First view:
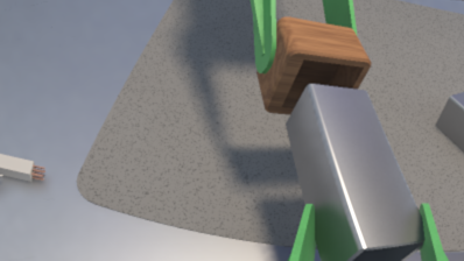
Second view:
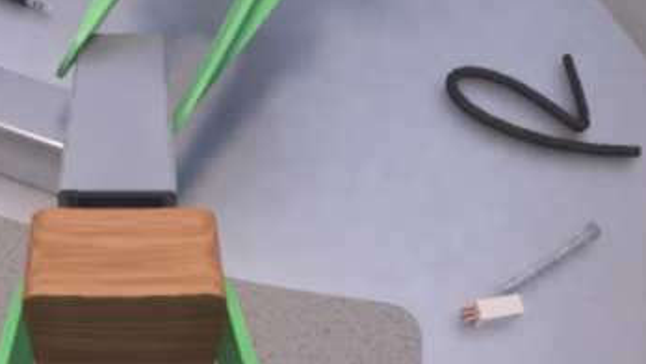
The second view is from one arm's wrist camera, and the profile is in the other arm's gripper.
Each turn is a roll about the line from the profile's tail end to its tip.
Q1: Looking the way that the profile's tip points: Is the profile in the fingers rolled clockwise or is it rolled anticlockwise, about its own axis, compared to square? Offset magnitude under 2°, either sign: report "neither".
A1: Clockwise
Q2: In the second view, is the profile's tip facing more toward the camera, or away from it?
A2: Toward
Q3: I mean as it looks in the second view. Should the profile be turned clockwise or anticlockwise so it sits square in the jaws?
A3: Clockwise
